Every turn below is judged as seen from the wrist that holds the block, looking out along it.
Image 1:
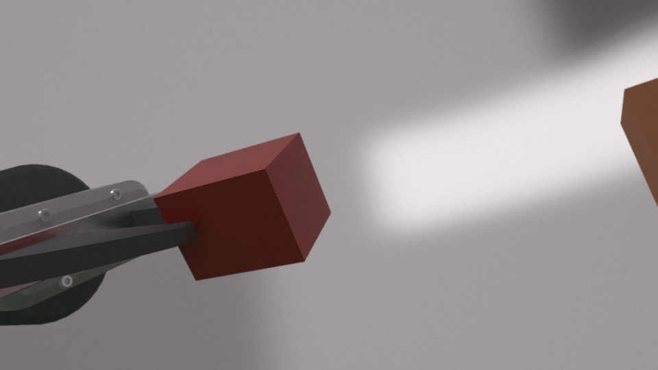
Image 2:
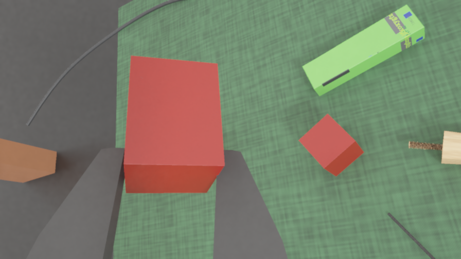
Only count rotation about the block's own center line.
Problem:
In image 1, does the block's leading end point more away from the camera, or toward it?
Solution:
Toward
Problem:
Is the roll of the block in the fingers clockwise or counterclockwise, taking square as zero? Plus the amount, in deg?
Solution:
14° clockwise
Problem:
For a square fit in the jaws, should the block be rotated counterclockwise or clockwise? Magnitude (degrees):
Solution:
14° counterclockwise
